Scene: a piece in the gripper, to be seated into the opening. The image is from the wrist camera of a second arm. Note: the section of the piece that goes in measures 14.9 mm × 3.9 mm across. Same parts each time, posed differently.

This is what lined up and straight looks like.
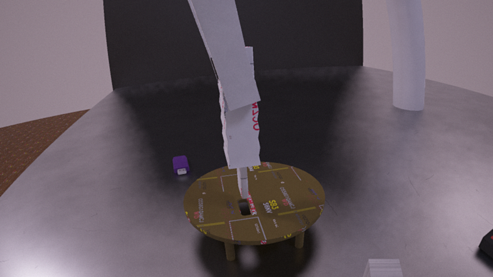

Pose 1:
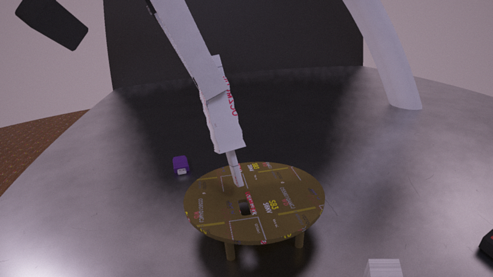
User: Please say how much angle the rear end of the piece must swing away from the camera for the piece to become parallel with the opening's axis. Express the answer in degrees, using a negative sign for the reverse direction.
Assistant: -18

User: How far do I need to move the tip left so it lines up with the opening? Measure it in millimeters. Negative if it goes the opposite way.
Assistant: -2.2

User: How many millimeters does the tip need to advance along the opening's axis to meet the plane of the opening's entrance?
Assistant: 7.3 mm

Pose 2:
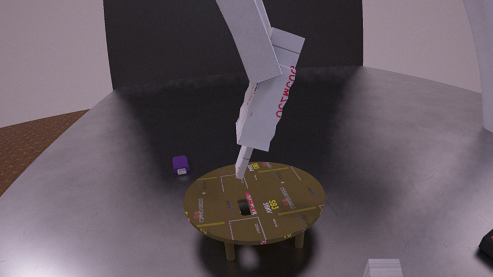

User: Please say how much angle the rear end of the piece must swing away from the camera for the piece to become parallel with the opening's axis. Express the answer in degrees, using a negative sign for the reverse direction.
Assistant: 4

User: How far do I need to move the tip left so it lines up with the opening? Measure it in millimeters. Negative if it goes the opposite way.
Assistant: -1.7

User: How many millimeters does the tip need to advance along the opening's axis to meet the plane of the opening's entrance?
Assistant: 21.6 mm

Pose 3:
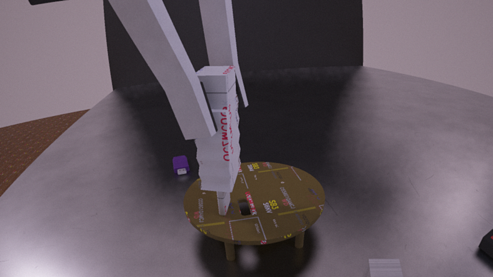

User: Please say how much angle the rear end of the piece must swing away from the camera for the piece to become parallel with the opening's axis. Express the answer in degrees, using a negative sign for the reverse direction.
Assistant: 6

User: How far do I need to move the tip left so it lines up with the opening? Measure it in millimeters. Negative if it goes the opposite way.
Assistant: -11.5

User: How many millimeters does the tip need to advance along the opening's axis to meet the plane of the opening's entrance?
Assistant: 1.4 mm

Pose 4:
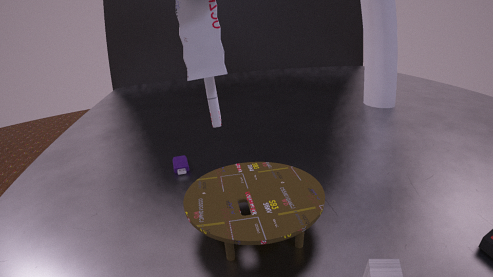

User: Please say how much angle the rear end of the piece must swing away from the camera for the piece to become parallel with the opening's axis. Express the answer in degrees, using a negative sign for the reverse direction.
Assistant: 0

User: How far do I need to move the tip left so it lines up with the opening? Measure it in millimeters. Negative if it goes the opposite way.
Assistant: -10.3

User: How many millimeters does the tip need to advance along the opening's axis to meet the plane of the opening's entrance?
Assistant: 56.6 mm
